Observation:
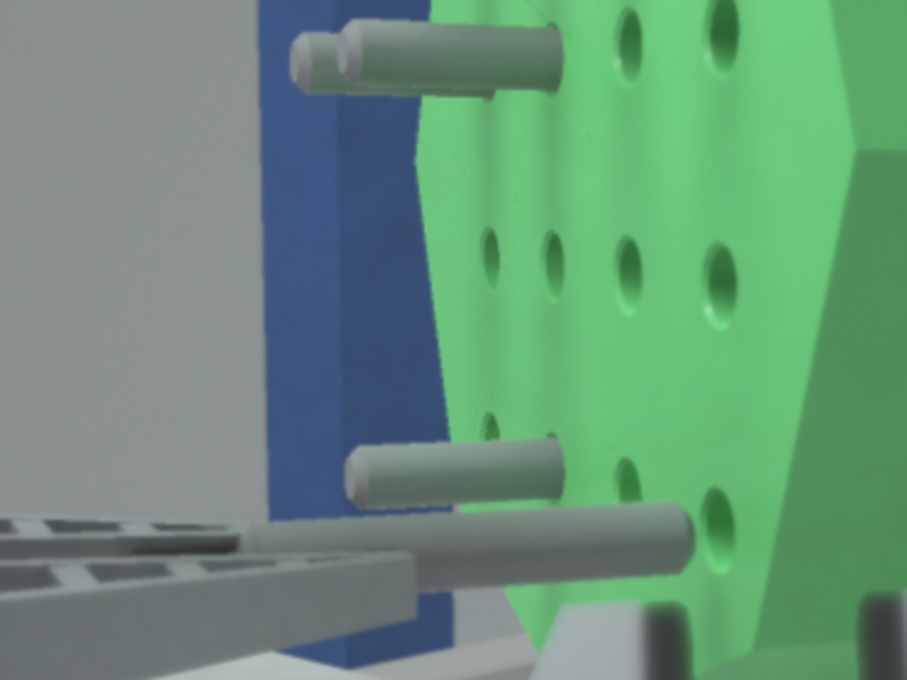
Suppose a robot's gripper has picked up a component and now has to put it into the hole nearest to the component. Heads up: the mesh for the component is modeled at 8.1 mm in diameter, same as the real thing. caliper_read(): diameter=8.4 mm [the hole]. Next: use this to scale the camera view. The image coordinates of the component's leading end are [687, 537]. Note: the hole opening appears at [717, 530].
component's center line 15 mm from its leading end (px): [555, 545]
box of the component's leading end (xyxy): [679, 513, 696, 561]
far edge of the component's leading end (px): [679, 537]
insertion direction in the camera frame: [0.91, -0.05, 0.42]
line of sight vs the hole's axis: 66°
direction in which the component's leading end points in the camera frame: [0.93, -0.04, 0.37]
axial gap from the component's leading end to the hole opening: 3.3 mm
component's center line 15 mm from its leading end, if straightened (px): [557, 546]
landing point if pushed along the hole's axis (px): [715, 535]

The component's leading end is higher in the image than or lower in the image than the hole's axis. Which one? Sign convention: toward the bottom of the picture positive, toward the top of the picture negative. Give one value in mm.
0.5

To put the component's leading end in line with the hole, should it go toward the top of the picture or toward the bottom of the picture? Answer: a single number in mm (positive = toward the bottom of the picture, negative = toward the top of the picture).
-0.5

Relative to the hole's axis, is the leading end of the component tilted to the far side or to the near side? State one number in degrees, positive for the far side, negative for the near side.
-3

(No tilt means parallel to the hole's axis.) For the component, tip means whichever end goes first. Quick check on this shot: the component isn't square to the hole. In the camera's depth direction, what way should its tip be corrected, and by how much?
Away from the camera, 3°

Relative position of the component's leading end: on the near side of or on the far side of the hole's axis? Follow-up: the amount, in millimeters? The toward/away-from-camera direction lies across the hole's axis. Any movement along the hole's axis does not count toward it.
0.6 mm to the far side
